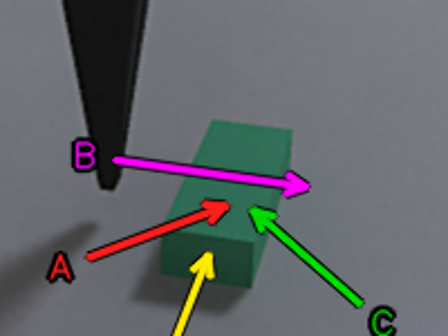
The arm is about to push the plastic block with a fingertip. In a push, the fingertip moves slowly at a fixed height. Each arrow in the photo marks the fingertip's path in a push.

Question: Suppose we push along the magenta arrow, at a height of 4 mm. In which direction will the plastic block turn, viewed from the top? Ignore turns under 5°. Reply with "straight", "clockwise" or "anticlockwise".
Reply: clockwise

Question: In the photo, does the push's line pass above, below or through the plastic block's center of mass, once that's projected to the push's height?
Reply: Above it

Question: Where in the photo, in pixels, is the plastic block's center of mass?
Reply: [230, 197]

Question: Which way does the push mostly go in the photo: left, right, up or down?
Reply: right
